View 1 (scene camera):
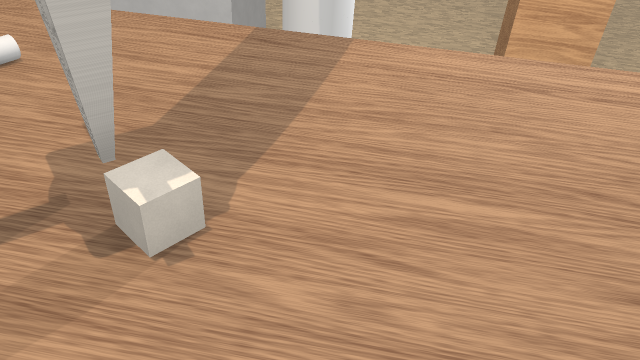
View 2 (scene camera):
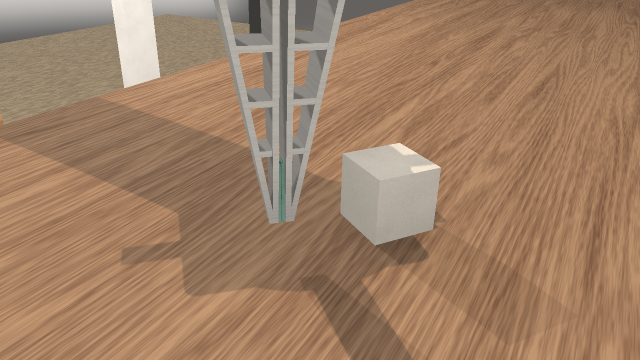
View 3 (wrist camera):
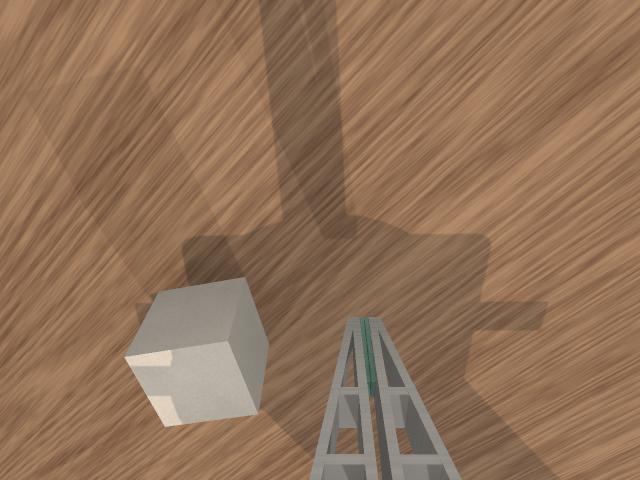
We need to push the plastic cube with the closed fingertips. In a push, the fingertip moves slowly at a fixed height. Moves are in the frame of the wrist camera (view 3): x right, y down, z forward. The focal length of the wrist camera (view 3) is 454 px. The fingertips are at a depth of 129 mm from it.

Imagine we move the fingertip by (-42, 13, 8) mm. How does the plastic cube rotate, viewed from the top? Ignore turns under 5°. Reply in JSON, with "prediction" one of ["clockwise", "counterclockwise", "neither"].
{"prediction": "clockwise"}

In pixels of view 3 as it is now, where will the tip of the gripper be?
(222, 362)

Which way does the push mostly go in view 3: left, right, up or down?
left

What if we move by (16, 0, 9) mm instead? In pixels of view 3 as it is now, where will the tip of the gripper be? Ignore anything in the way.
(414, 319)

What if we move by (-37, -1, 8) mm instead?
(238, 317)

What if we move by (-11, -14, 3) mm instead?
(324, 276)
